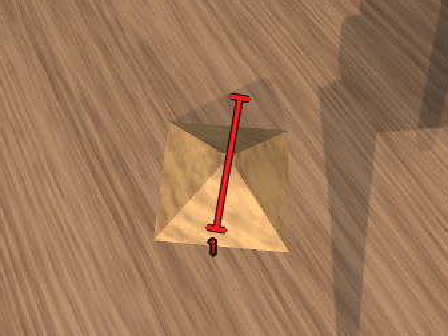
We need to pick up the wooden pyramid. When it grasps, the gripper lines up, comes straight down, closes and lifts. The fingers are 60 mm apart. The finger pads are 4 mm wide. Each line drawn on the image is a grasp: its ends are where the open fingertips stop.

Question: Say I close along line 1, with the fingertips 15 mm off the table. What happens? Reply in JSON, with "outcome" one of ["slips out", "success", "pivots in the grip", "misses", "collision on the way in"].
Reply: {"outcome": "slips out"}
